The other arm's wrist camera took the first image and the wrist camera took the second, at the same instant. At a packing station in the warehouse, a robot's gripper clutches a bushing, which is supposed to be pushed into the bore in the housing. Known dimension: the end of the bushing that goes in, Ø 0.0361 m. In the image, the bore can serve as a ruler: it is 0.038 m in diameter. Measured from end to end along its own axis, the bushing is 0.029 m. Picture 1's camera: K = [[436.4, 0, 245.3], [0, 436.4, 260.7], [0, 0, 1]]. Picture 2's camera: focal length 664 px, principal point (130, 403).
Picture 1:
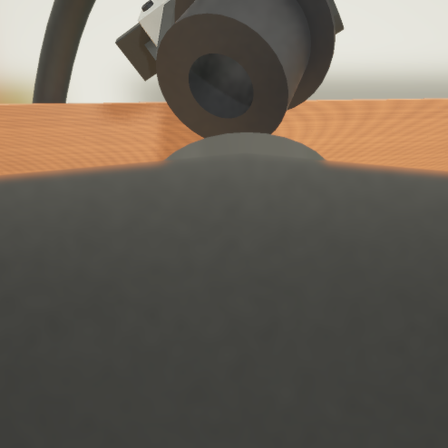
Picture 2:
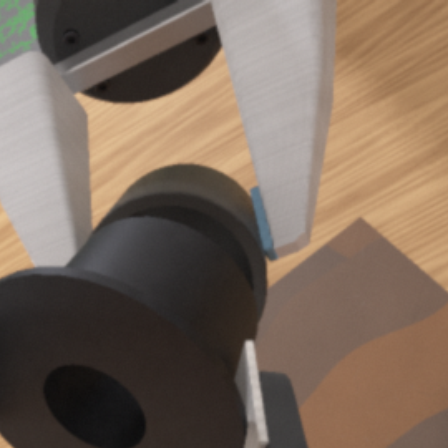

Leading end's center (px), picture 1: (220, 87)
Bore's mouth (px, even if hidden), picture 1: (243, 201)
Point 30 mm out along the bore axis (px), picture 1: (240, 112)
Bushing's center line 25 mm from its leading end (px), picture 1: (249, 42)
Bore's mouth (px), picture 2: (170, 289)
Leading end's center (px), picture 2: (162, 307)
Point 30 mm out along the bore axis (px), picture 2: (152, 341)
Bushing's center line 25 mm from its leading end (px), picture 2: (103, 394)
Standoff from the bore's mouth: 3.21 cm
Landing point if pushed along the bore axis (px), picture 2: (179, 256)
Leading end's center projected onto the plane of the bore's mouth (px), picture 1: (221, 184)
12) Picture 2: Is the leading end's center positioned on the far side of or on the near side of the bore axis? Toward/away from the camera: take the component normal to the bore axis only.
Near side
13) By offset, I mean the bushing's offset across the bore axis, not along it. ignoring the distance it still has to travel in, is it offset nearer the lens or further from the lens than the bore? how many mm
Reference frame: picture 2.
nearer the lens, 8.0 mm
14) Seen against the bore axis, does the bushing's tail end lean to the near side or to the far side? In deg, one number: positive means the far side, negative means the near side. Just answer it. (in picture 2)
19
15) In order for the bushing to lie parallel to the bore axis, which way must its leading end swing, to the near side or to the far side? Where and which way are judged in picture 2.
Far side
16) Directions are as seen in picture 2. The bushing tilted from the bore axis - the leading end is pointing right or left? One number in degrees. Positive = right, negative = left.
10
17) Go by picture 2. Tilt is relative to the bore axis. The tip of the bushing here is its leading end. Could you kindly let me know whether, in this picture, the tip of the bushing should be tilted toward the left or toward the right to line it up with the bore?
The tip should be tilted toward the left.
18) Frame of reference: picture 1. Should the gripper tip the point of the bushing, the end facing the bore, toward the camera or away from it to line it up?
Away from it
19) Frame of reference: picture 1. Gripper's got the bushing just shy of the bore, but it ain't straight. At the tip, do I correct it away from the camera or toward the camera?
Away
